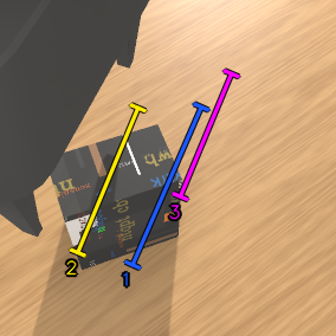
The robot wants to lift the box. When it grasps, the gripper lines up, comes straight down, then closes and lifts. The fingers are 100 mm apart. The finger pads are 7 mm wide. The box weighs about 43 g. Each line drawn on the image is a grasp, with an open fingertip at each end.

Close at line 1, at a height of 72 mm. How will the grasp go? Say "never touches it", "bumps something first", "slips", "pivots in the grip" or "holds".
slips
